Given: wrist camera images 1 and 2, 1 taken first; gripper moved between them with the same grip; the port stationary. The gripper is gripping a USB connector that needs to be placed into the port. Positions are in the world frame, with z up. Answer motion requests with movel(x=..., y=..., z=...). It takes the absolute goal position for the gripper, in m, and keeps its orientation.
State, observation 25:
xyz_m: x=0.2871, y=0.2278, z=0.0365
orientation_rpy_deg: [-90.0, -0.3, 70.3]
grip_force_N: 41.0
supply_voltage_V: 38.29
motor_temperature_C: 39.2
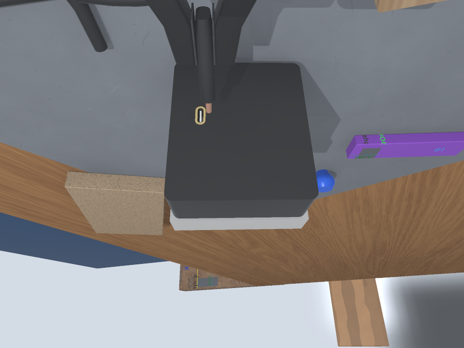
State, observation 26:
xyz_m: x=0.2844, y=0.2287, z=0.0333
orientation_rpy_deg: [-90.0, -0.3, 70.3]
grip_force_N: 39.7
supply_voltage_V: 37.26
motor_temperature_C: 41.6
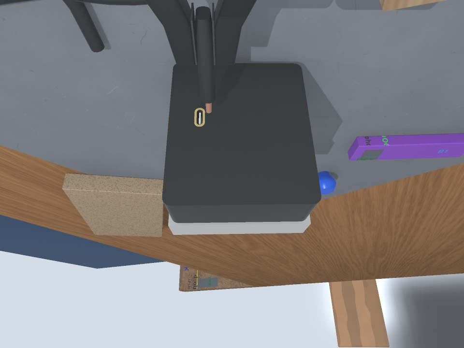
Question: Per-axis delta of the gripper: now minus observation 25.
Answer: x=-0.0027, y=0.0009, z=-0.0032

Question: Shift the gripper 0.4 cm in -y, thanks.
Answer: movel(x=0.2844, y=0.2247, z=0.0333)
